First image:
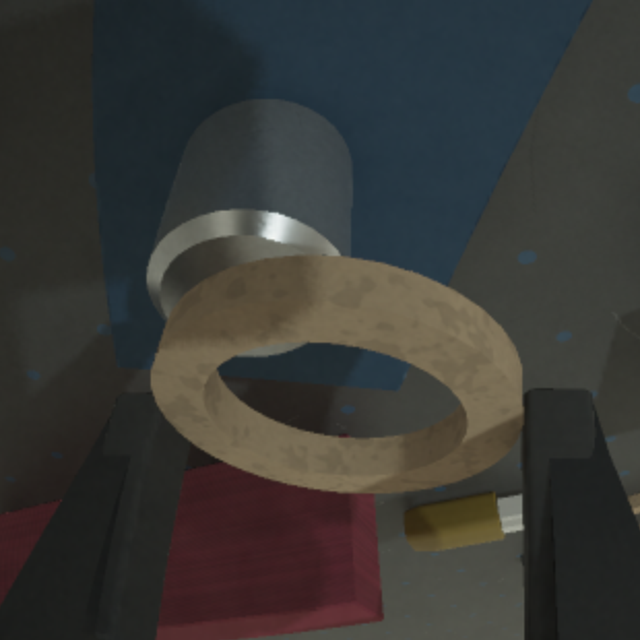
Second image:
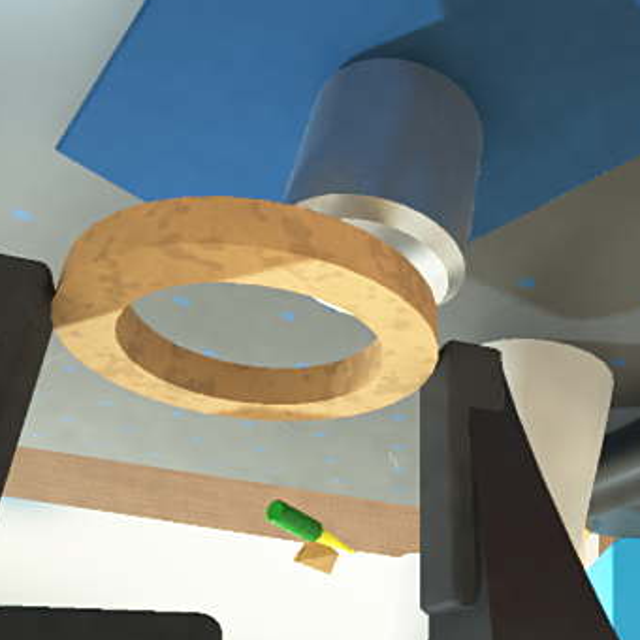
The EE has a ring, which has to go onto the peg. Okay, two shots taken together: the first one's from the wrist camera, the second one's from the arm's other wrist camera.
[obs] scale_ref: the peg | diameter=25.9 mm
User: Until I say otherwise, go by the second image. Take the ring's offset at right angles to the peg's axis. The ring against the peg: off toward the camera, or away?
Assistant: toward the camera

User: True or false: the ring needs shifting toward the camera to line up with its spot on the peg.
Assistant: False

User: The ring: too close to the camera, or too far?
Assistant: Too close

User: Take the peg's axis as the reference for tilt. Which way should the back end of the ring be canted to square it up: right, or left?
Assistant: It should be canted left.

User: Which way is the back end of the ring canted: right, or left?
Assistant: It's canted right.

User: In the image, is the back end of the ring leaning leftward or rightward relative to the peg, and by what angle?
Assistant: Rightward, 8°

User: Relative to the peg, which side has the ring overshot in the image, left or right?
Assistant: Left

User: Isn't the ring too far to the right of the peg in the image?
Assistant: No

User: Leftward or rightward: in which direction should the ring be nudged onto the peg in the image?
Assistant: Rightward
